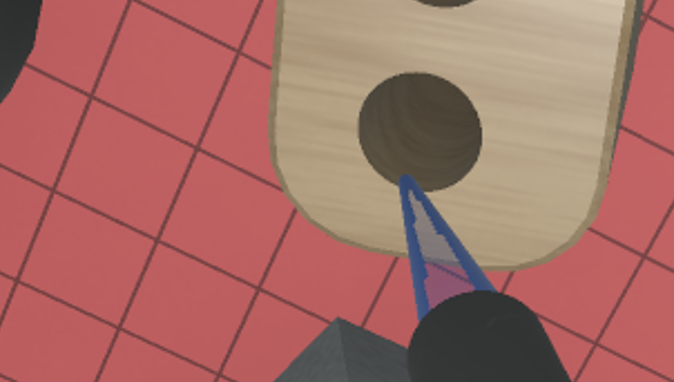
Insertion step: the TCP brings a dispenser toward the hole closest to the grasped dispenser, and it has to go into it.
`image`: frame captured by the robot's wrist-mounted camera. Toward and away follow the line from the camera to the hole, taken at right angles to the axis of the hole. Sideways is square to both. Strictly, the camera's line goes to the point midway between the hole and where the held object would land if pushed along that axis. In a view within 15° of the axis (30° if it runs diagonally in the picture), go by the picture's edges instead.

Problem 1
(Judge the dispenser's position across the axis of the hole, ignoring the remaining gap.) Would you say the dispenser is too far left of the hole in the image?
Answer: No
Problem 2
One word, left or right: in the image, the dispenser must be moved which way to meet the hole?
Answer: left
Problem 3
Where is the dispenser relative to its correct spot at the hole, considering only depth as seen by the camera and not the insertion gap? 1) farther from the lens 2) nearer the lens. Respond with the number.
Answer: 1
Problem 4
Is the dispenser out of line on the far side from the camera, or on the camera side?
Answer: On the far side from the camera, 2.0 mm.
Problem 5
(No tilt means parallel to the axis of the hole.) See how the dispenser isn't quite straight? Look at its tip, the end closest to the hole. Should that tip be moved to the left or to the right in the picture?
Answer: Right
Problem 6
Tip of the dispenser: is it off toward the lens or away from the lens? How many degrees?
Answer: Away from the lens, 10°
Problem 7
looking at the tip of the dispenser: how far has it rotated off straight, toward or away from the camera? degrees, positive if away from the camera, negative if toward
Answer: +10°
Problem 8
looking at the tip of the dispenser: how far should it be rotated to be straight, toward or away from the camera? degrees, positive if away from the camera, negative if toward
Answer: -10°
